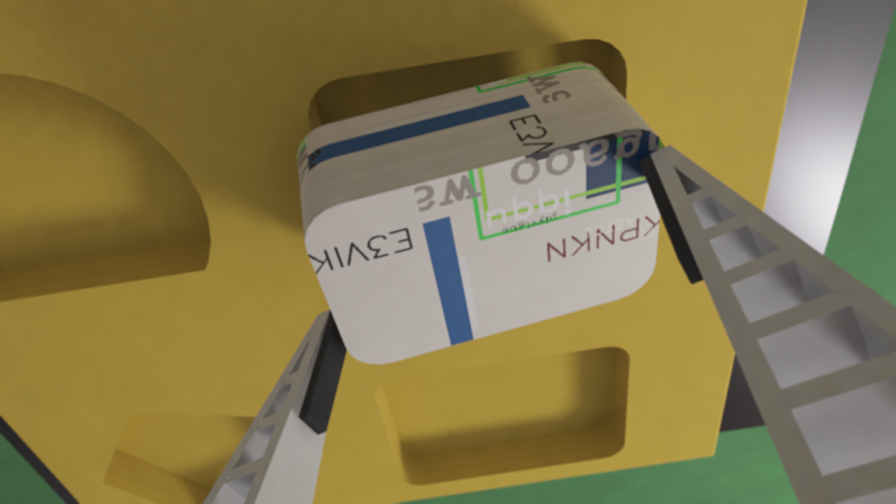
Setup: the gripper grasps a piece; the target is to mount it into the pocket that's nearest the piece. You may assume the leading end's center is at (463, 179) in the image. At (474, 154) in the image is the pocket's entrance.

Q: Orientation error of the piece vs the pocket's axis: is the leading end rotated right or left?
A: Left
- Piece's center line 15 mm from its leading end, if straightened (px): (471, 223)
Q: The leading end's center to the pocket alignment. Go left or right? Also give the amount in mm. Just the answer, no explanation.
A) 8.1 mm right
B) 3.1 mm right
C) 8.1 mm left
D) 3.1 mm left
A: B
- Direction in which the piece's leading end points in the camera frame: [-0.22, -0.64, 0.74]
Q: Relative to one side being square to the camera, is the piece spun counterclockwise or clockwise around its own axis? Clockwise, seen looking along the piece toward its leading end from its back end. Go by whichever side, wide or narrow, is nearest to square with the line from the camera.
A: Clockwise
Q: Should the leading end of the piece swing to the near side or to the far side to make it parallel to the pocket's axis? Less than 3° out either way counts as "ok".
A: Far side
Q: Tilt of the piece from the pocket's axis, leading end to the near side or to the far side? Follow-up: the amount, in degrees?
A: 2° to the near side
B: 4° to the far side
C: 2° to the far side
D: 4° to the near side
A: D
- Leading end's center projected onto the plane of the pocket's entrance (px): (461, 166)
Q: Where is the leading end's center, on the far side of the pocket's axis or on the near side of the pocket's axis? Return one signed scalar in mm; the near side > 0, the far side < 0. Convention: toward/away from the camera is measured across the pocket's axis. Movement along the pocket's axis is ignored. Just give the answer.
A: -2.0
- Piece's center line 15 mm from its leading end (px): (483, 225)
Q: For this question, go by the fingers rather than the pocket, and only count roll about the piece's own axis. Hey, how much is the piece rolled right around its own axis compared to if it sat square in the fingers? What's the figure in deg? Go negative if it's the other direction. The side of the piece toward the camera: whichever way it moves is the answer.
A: +24
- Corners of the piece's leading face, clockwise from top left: (286, 134), (606, 53), (604, 215), (343, 285)
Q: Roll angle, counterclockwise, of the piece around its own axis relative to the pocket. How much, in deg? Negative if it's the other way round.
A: +2
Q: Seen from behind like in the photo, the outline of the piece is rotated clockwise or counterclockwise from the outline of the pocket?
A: counterclockwise
